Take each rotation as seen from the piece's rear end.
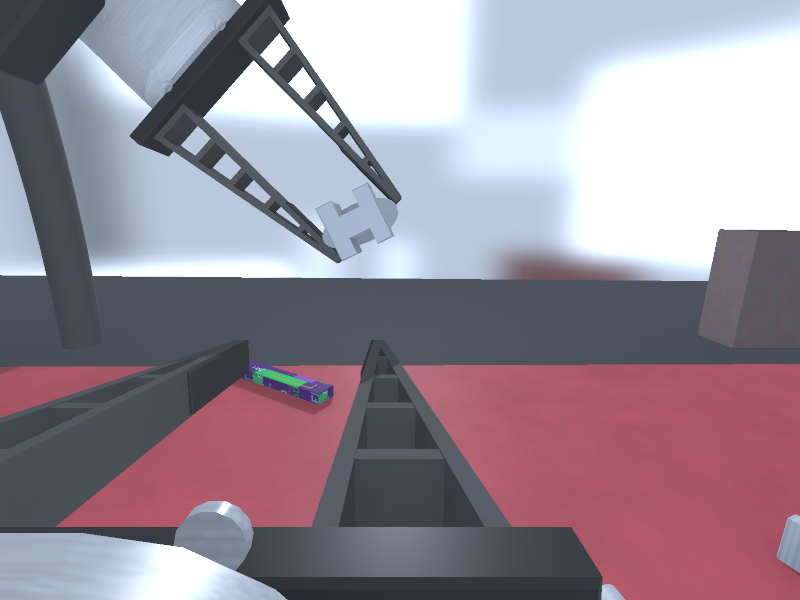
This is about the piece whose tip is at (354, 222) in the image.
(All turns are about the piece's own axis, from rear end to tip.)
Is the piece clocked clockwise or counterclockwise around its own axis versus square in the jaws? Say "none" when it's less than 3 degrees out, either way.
counterclockwise
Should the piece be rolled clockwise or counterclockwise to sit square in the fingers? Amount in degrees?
20 degrees clockwise
